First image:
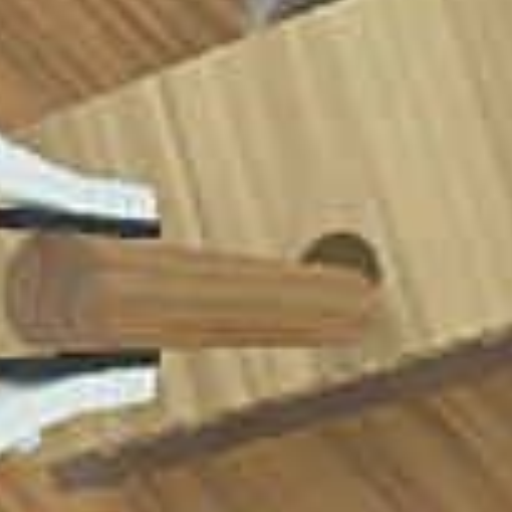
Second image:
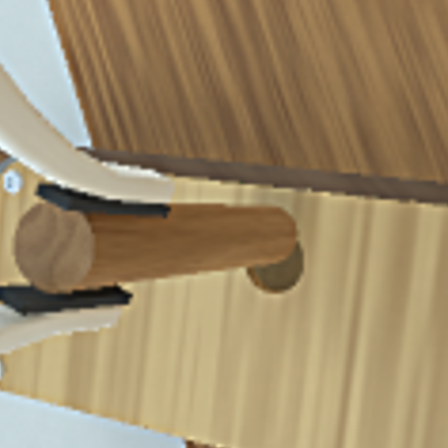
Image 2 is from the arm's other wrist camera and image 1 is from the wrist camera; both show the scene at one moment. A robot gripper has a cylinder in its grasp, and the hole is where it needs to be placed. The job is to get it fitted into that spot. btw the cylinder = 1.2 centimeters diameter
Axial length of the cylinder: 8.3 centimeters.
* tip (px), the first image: (341, 307)
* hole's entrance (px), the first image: (338, 273)
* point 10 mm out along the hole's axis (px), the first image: (321, 269)
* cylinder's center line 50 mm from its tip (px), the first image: (201, 299)
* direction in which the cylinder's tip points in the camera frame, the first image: [0.45, 0.03, 0.89]
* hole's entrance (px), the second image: (274, 261)
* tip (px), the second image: (269, 234)
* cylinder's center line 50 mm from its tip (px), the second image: (163, 240)
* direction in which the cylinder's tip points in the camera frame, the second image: [0.43, -0.03, 0.90]
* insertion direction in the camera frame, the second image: [0.51, -0.01, 0.86]
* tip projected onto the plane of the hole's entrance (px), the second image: (277, 234)
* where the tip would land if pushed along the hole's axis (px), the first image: (348, 308)
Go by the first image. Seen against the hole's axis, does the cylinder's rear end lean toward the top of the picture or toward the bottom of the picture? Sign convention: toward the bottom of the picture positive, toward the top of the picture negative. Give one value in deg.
1.2
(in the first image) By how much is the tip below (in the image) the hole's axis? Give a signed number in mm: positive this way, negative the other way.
5
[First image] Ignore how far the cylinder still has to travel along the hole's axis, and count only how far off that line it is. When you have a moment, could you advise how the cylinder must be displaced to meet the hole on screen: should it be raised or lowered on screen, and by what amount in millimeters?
Raised, 5 mm
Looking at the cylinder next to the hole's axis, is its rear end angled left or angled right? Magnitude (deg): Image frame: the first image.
left, 5.2°
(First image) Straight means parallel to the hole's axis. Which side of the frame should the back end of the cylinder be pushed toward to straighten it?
Right
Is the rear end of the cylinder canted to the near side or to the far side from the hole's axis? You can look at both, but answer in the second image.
near side
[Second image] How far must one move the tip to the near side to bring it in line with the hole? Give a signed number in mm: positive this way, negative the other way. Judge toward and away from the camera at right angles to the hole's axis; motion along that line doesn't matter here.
-1
